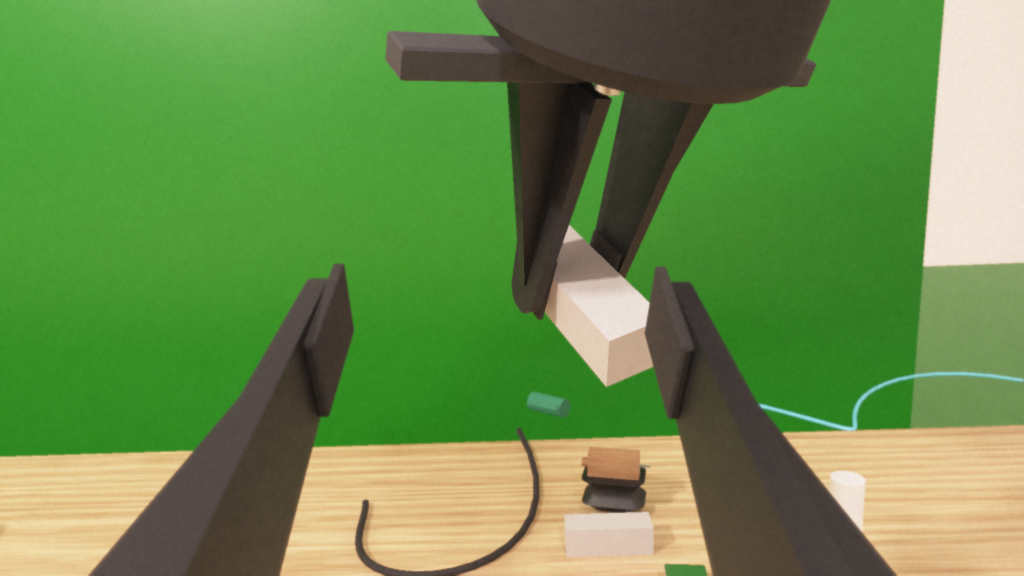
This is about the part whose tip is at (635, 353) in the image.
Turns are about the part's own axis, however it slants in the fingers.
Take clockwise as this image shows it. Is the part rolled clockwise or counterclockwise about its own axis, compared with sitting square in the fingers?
Counterclockwise
